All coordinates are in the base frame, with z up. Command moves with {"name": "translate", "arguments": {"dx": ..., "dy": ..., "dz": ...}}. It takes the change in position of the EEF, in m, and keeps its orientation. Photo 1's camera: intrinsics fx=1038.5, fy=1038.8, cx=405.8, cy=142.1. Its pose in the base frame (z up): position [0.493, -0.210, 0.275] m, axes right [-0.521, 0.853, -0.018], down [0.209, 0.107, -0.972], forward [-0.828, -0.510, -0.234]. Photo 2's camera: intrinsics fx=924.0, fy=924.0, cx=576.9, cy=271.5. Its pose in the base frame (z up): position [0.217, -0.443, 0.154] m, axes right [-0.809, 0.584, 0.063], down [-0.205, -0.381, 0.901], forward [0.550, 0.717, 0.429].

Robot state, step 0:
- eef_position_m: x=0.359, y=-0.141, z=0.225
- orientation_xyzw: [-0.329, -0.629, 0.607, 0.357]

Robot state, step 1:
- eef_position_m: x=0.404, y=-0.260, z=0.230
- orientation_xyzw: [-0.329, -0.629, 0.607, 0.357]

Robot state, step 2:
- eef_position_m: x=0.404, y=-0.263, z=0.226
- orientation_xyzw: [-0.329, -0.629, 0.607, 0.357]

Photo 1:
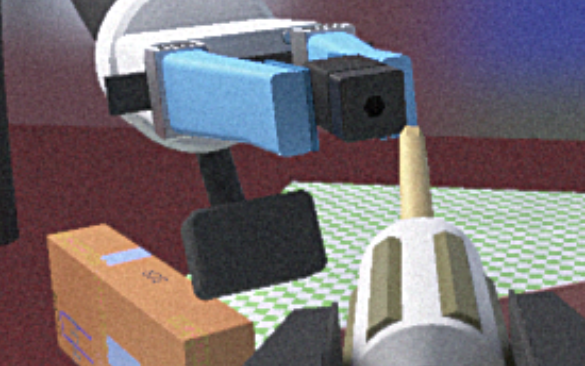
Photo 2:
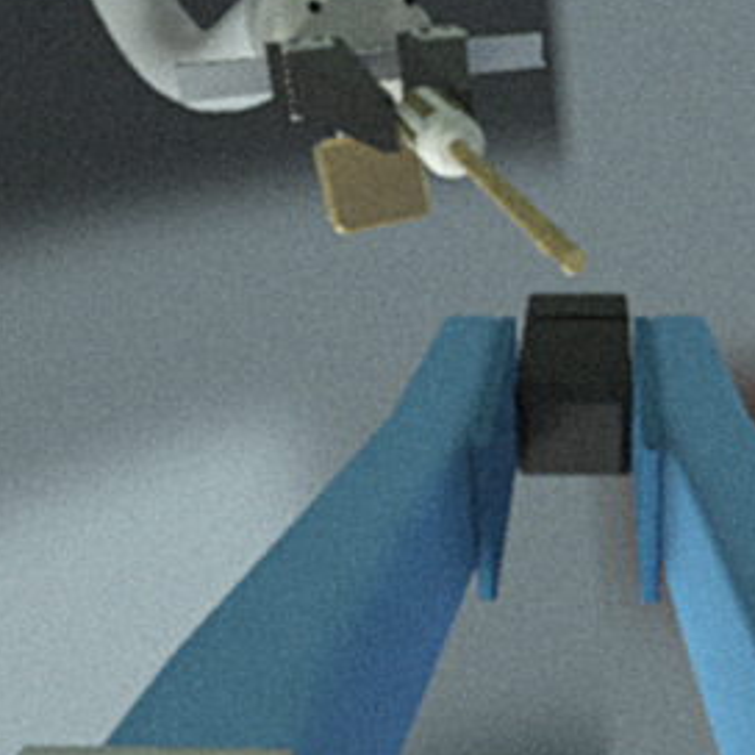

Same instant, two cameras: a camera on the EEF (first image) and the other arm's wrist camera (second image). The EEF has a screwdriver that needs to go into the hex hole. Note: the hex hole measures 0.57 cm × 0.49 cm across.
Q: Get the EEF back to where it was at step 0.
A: {"name": "translate", "arguments": {"dx": -0.045, "dy": 0.122, "dz": -0.001}}

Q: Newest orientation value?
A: [-0.329, -0.629, 0.607, 0.357]
